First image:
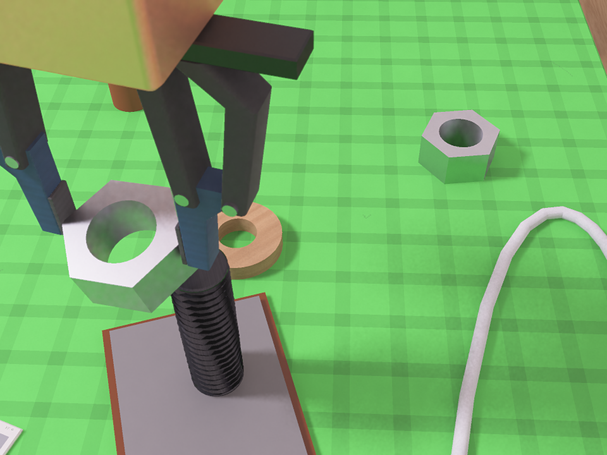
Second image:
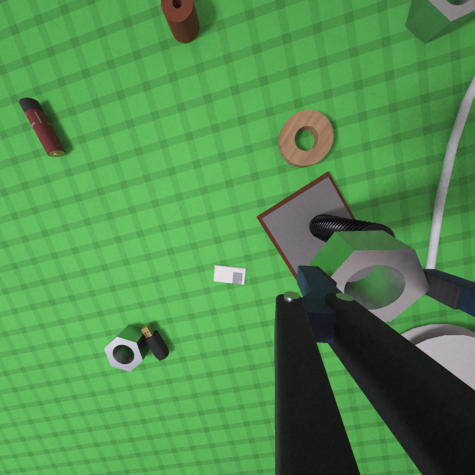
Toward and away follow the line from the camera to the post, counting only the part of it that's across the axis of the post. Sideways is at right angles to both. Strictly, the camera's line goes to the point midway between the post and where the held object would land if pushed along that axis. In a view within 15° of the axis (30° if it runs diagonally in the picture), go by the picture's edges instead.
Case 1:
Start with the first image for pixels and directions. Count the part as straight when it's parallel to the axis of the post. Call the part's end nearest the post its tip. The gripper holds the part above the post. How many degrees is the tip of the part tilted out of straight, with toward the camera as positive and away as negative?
-9.3°
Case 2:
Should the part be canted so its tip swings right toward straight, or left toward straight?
Left
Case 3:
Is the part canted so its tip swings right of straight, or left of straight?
Right
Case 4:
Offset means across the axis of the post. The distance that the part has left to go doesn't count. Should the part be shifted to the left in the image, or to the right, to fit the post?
It should be shifted to the right.
